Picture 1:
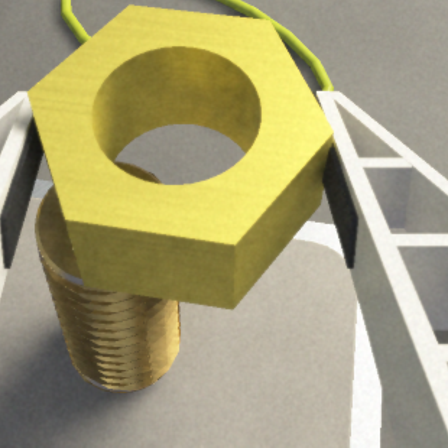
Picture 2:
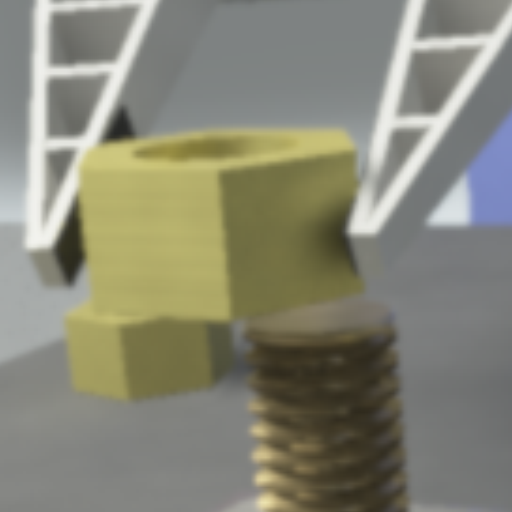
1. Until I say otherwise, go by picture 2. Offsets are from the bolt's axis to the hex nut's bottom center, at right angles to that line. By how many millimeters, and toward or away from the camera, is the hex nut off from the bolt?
1.1 mm away from the camera.

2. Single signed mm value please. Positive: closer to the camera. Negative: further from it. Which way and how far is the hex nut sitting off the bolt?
-1.1

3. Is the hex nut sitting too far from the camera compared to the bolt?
Yes

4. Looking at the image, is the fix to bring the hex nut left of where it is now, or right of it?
The fix is to bring it right.

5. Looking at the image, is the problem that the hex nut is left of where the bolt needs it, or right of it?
It's left of it.
